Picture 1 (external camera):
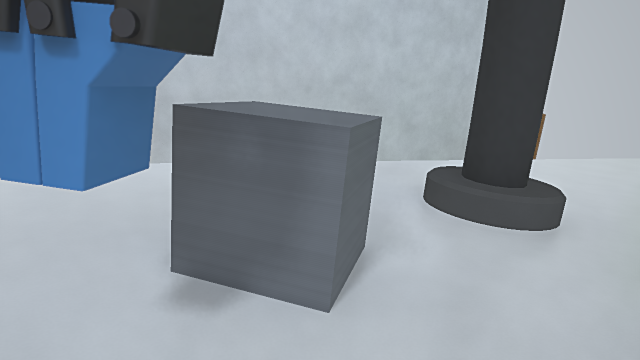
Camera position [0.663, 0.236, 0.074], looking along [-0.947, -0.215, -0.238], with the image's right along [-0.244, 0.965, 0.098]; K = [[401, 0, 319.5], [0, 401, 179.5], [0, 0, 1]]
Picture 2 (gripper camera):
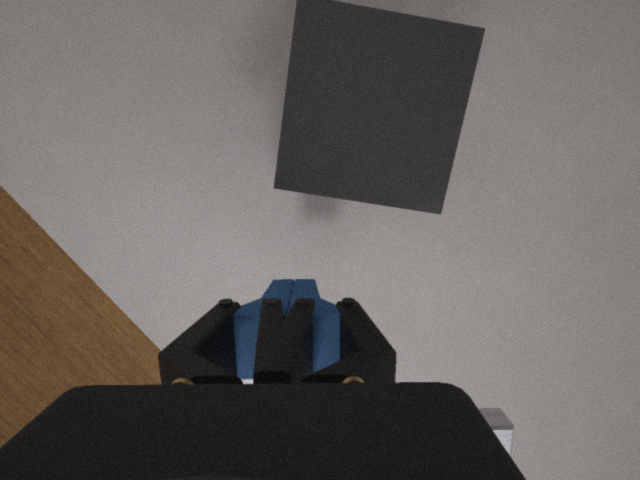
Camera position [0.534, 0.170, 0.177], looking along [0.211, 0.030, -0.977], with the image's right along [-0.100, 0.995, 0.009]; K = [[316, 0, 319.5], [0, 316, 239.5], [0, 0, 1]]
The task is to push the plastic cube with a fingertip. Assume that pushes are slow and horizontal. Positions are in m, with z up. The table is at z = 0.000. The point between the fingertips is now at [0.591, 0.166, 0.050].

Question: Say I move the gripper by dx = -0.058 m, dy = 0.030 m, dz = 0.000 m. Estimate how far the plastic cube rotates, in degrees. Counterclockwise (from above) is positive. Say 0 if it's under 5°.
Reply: 10

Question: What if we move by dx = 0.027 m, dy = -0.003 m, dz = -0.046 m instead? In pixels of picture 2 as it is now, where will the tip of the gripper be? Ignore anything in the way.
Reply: [290, 314]

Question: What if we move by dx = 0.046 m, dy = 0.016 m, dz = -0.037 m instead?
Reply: [321, 353]

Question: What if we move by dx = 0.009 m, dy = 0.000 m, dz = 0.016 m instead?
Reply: [289, 343]
